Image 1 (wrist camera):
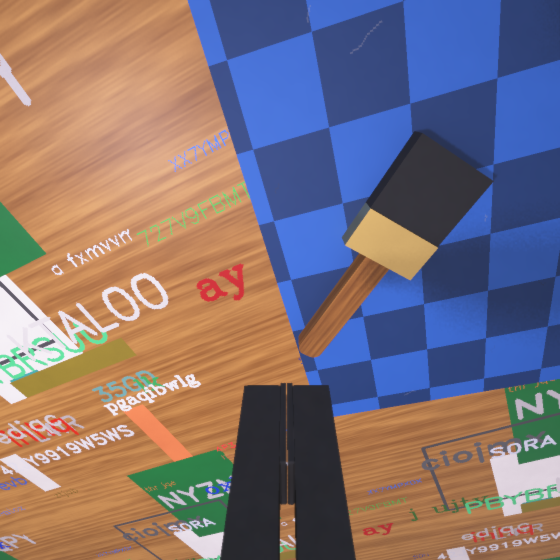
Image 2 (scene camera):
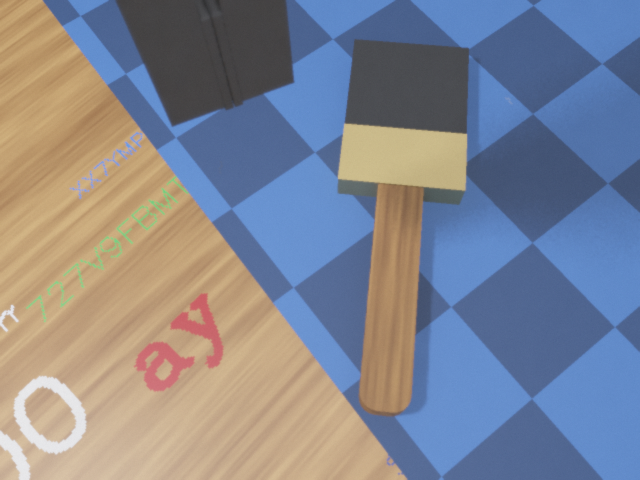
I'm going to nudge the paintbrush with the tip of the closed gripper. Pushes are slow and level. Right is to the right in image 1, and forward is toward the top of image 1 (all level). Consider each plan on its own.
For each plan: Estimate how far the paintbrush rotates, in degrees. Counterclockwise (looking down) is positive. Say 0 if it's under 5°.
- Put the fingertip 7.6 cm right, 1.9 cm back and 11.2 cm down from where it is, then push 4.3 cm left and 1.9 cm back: -16
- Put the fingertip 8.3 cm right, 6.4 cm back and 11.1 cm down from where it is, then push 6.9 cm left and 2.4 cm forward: -25
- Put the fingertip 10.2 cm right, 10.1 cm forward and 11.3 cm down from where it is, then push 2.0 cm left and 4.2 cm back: 0
